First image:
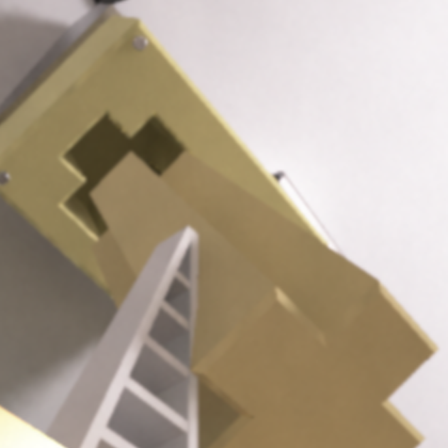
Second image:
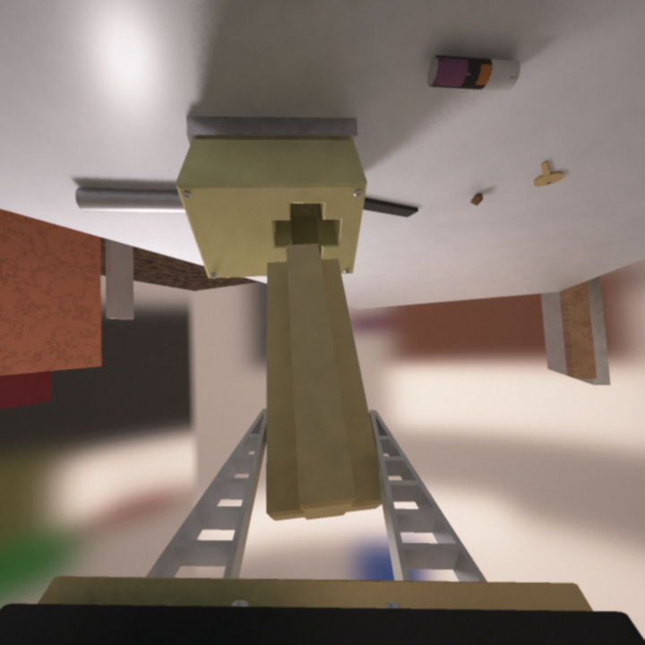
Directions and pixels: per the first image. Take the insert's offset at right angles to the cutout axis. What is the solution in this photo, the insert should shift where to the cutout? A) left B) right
A
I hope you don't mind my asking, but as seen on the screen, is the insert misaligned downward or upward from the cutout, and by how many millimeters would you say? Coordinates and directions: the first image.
Downward, 3.5 mm
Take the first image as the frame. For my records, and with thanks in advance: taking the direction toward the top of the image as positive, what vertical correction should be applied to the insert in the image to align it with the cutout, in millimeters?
+3.5 mm
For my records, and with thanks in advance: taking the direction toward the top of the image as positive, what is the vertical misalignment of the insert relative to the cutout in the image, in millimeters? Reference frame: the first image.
-3.5 mm
